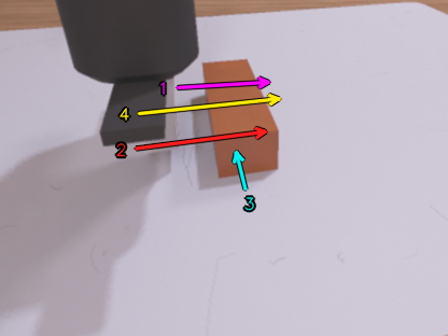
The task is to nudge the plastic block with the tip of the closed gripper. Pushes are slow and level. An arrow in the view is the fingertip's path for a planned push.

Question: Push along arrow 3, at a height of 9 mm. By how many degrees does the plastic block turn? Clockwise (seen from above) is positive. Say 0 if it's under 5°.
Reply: 0
